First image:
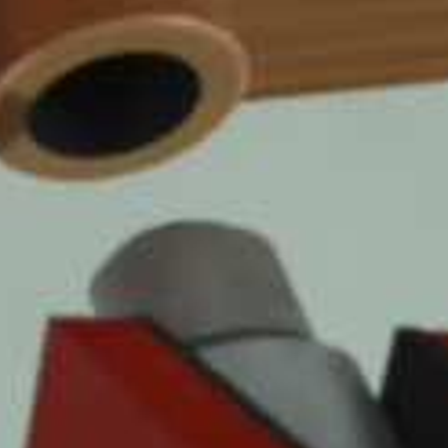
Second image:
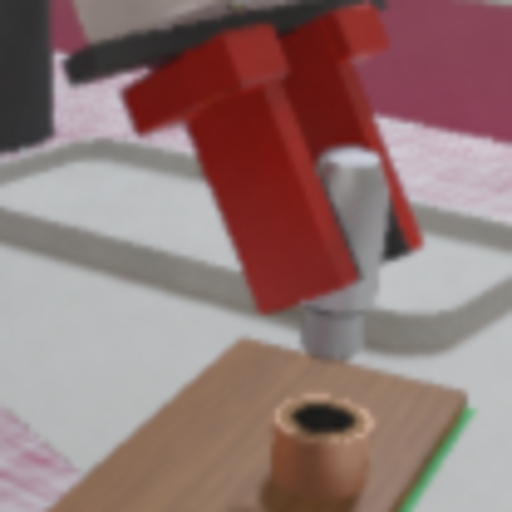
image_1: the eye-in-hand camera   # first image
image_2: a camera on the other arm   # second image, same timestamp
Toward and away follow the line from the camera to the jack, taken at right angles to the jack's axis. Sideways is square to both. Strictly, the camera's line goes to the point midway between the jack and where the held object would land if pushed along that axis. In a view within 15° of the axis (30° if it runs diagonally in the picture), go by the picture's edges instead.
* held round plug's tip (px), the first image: (172, 255)
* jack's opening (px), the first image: (112, 106)
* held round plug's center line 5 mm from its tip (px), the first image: (192, 305)
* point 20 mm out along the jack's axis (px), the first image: (185, 287)
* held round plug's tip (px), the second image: (330, 352)
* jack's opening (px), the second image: (323, 418)
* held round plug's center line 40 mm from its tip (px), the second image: (348, 183)
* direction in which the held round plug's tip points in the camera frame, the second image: [-0.13, 0.91, 0.40]
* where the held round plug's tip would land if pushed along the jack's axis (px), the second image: (323, 418)
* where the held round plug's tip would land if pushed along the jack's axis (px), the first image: (111, 106)
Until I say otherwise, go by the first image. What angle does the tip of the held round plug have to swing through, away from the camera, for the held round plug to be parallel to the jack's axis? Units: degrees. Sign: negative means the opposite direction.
0.3
